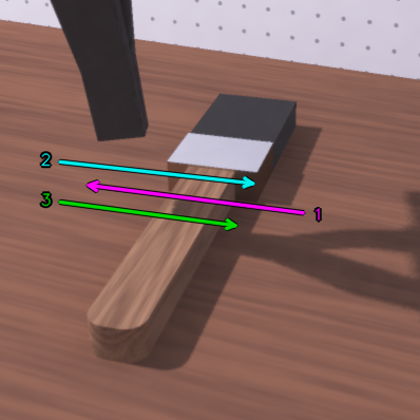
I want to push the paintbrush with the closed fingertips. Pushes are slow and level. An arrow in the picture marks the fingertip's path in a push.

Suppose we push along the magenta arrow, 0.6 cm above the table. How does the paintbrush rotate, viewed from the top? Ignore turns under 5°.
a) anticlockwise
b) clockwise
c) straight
b
